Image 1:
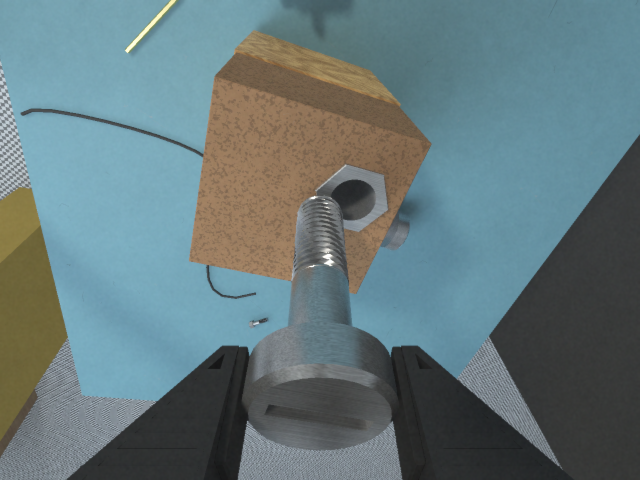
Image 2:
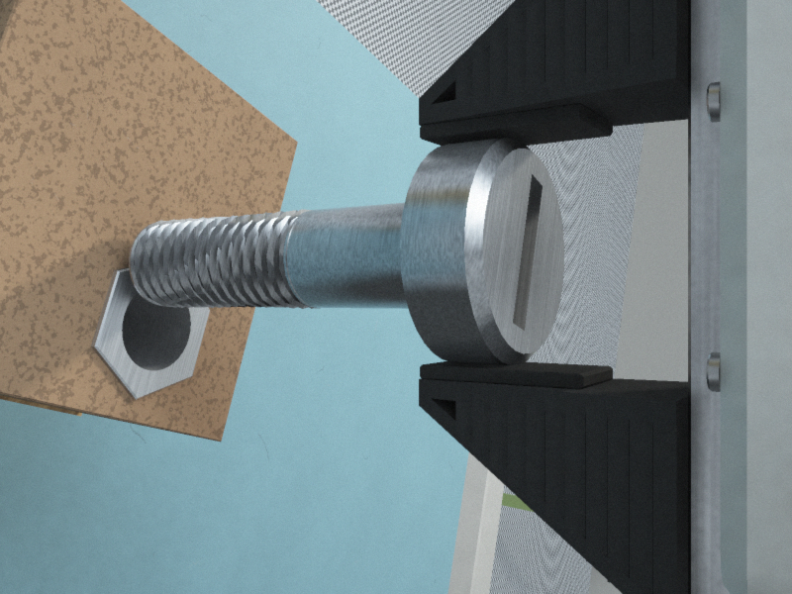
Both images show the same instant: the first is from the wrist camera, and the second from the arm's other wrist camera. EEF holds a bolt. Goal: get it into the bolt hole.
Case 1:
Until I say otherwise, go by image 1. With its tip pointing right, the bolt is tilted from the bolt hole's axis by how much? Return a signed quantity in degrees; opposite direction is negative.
3
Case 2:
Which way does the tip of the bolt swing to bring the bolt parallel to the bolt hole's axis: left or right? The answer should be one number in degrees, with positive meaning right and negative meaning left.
-3
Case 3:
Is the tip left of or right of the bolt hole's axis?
Left
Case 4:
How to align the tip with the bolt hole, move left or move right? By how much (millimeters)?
15.4 mm right
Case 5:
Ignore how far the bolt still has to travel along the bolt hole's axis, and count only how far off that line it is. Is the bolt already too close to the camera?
No
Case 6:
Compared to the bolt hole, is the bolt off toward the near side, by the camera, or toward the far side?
Toward the far side, 0.7 mm.
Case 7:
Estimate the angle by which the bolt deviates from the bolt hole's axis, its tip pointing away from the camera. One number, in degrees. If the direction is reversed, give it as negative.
-1
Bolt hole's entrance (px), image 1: (352, 200)
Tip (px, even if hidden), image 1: (319, 213)
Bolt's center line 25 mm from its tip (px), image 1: (319, 248)
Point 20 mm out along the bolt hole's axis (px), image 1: (359, 225)
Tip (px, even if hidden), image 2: (161, 264)
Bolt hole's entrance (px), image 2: (158, 327)
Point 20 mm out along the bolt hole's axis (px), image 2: (220, 333)
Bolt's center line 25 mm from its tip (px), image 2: (241, 261)
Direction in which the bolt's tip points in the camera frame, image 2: [-0.84, 0.00, 0.54]
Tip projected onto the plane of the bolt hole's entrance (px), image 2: (148, 263)
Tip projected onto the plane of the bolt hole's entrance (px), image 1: (319, 208)
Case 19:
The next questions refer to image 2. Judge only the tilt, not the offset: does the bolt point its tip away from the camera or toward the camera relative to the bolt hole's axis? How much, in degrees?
2° away
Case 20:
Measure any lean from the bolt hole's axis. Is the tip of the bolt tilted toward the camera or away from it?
away
